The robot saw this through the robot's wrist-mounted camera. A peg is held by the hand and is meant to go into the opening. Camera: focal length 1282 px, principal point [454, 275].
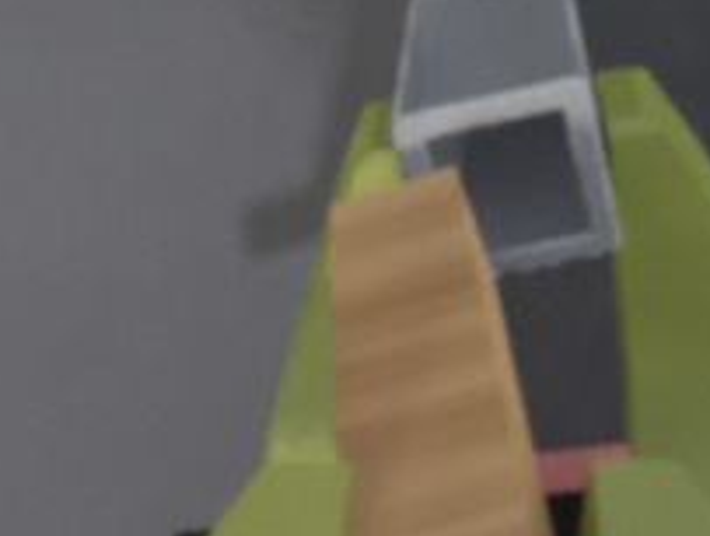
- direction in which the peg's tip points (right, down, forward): [-0.10, -0.53, 0.84]

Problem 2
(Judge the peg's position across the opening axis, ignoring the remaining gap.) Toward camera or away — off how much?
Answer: 1.6 mm away from the camera.

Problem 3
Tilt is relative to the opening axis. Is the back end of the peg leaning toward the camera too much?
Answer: No

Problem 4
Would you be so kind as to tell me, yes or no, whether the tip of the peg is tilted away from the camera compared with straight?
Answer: No
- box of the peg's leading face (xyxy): [329, 165, 491, 308]
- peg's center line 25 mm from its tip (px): [442, 463]

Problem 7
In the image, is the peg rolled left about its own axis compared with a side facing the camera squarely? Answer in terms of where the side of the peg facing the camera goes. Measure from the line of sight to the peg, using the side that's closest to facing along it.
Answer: yes
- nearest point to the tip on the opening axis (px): [510, 223]
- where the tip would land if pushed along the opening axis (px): [415, 204]
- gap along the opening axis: 5.7 mm
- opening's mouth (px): [509, 188]
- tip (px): [412, 239]
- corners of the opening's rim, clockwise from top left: [423, 141], [563, 109], [591, 234], [458, 262]
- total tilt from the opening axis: 7 deg
